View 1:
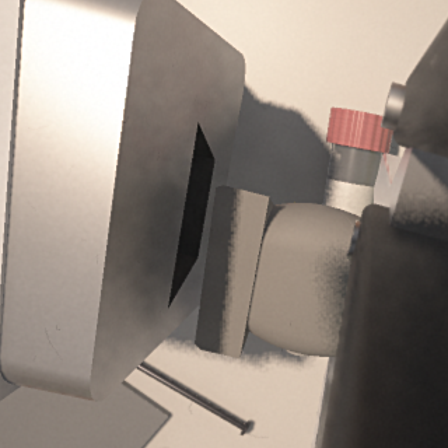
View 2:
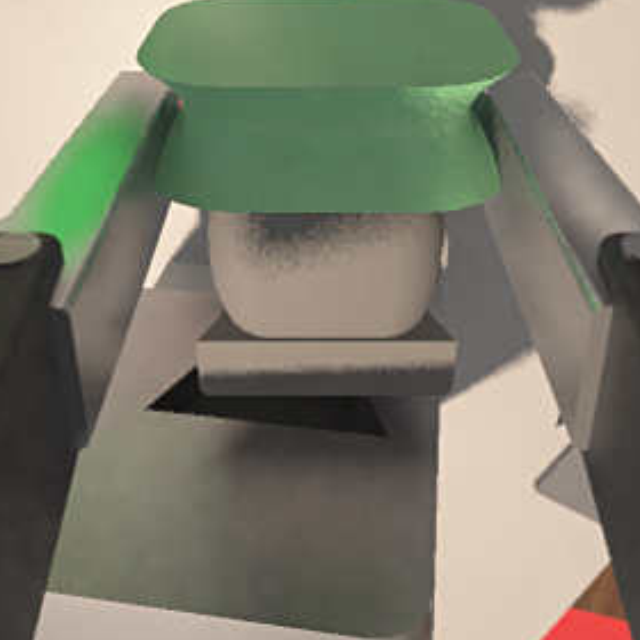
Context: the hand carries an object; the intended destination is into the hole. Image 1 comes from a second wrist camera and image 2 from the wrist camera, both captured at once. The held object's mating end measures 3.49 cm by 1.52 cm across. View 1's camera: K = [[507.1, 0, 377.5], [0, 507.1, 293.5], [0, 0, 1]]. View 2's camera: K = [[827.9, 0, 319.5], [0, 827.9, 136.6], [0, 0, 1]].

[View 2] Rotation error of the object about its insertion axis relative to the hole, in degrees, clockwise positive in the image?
-9
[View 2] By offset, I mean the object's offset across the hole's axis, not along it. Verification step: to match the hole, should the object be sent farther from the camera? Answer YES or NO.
YES
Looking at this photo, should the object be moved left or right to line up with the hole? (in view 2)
It should be moved left.
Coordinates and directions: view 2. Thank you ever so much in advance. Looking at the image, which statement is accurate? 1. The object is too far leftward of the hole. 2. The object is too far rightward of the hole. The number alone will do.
2
